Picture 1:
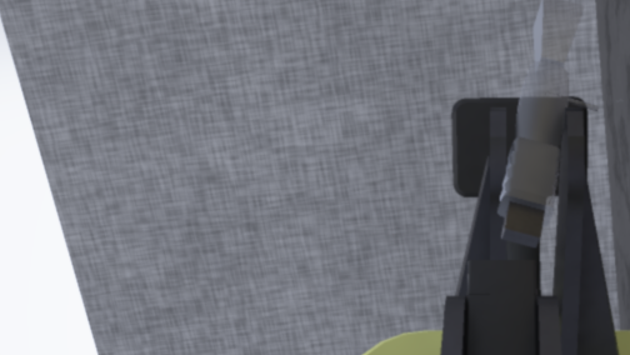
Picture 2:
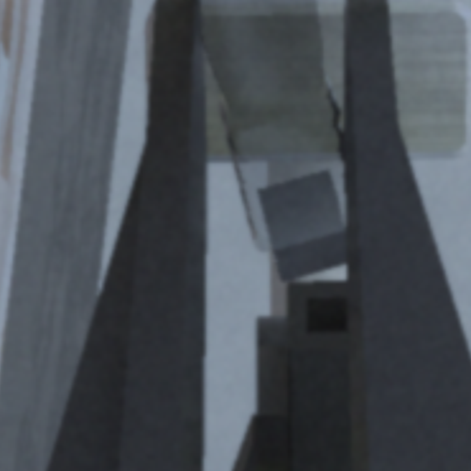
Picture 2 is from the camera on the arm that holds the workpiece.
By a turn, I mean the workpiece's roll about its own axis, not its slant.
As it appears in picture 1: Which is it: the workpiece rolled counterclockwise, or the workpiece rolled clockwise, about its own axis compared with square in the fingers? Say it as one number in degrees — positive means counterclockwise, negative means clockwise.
-14
